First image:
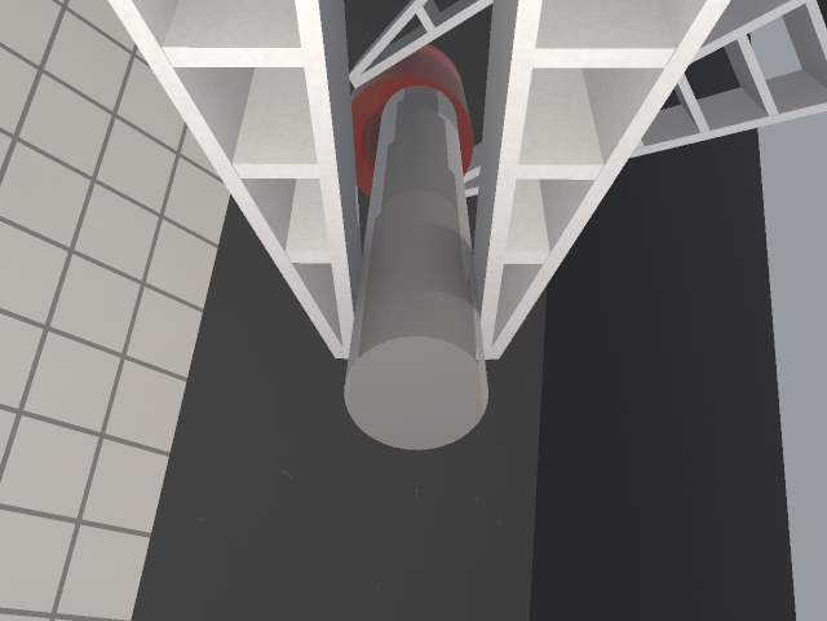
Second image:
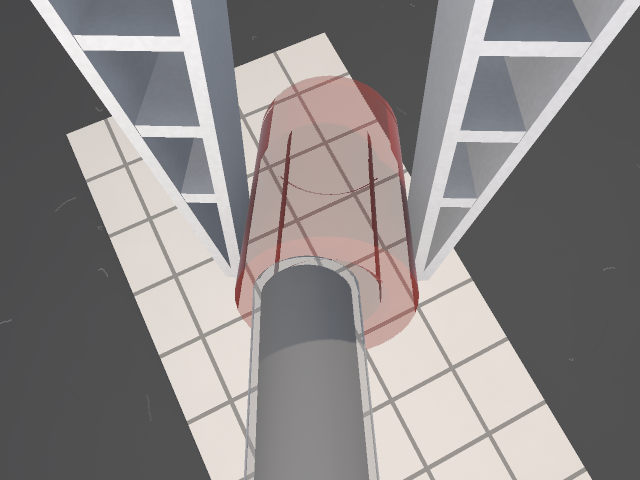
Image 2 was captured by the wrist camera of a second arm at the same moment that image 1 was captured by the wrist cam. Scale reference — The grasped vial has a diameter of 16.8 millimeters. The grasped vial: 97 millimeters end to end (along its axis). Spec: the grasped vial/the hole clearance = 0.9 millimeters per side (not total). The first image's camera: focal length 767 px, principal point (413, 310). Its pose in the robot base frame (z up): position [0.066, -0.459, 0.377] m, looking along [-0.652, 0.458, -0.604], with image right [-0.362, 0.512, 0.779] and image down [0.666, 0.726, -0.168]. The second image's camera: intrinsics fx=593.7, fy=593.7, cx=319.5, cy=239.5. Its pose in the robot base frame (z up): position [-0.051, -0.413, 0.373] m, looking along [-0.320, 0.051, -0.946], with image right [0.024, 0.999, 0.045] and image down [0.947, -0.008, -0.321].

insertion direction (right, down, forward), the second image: [0.02, -0.70, 0.71]
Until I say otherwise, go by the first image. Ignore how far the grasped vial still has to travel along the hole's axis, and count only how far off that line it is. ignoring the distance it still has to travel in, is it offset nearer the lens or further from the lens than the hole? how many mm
nearer the lens, 6 mm
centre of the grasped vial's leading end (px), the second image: (306, 287)
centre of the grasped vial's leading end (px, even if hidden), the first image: (419, 121)
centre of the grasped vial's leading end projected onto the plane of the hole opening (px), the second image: (306, 279)
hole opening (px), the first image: (406, 144)
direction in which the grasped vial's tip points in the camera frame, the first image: [0.01, -0.54, 0.84]
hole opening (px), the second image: (326, 301)
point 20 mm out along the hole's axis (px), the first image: (405, 172)
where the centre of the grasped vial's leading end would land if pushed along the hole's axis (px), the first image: (419, 119)
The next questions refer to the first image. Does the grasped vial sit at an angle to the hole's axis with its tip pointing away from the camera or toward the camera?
toward
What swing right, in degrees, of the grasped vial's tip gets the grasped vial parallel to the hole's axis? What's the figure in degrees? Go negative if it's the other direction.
-0.1
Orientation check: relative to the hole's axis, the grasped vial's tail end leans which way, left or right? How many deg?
left, 0.1°
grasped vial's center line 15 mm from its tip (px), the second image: (308, 370)
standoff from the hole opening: 2 mm
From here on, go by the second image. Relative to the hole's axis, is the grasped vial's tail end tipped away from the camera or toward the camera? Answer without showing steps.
away
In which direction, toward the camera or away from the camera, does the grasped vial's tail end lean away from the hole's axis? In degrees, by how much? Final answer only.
away, 2.3°
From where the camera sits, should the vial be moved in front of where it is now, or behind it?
behind
